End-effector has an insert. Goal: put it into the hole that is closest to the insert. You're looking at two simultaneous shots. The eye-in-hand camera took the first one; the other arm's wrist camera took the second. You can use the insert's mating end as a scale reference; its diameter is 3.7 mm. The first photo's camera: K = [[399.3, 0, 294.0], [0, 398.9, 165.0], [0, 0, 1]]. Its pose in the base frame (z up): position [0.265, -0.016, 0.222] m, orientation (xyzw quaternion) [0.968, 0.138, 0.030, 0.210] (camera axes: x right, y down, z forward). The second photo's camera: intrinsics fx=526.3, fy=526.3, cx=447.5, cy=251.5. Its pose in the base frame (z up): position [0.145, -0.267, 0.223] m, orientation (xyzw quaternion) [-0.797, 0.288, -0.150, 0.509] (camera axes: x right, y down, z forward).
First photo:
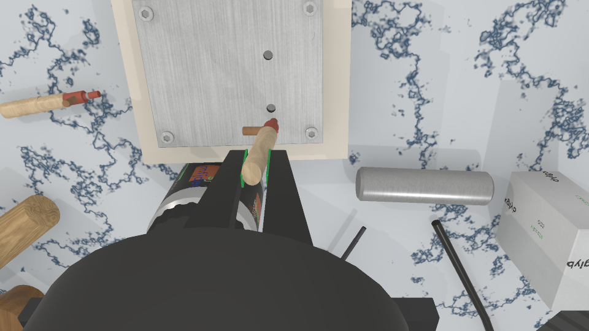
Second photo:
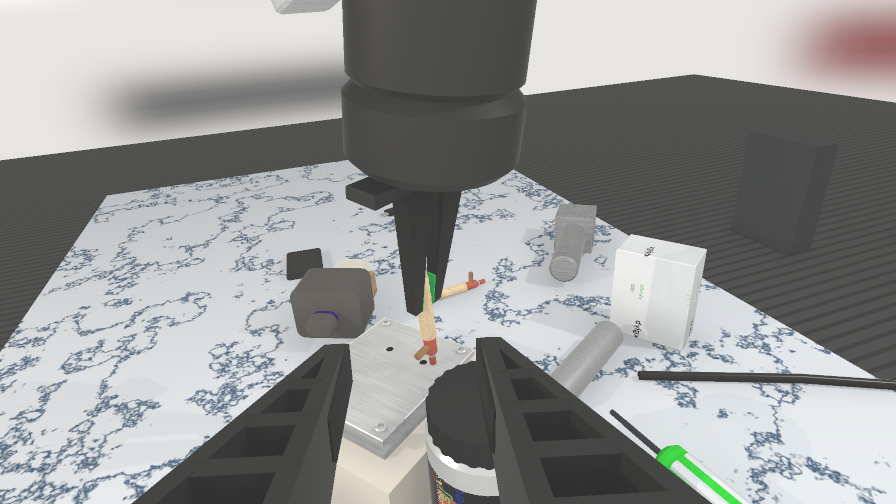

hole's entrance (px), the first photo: (271, 108)
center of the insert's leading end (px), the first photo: (273, 121)
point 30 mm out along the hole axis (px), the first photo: (267, 129)
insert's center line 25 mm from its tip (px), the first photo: (265, 140)
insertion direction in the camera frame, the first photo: [0.00, -0.41, 0.91]
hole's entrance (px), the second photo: (423, 362)
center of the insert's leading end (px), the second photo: (433, 363)
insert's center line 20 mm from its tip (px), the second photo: (428, 334)
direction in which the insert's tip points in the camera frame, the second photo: [0.11, 0.86, 0.50]
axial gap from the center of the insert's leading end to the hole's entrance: 0.0012 m
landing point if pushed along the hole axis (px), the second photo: (433, 364)
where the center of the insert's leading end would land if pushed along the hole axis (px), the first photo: (273, 120)
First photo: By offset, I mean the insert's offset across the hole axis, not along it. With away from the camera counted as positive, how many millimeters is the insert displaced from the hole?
5.7 mm
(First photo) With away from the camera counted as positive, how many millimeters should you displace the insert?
-5.7 mm
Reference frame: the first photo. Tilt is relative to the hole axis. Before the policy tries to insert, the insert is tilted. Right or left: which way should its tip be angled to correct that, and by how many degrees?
Left, 5 degrees
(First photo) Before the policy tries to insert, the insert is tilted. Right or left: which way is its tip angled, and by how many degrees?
Right, 5 degrees
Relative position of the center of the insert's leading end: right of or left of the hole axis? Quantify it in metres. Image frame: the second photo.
0.0053 m right
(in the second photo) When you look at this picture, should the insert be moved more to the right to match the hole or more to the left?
left
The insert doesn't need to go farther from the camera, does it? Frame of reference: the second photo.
Yes, it does.
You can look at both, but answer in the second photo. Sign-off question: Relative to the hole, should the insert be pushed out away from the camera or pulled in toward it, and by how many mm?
Out away from the camera, 3.1 mm
